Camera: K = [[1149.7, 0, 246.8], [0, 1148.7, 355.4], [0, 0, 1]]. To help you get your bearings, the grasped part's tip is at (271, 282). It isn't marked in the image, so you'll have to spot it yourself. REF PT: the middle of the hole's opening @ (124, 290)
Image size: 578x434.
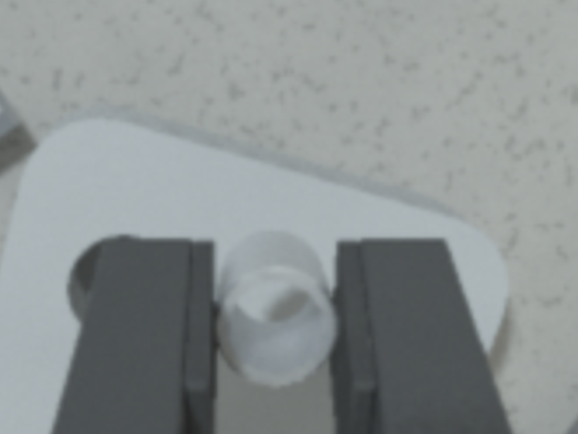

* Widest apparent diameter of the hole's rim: 114 px
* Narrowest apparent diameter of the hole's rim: 109 px
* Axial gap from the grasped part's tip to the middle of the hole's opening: 19.3 mm
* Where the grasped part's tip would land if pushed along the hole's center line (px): (259, 247)
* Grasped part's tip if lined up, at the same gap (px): (119, 331)
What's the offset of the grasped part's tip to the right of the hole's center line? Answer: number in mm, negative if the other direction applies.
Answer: +18.7
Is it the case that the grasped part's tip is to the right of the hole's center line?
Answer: Yes
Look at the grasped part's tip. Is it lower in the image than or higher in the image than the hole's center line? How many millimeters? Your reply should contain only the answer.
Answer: 5.8 mm higher
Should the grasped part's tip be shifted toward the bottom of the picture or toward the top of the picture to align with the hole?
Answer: Down
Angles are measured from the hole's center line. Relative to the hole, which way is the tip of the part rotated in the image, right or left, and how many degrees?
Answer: Right, 4 degrees
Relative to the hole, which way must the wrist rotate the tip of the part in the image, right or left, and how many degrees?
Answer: Left, 4 degrees
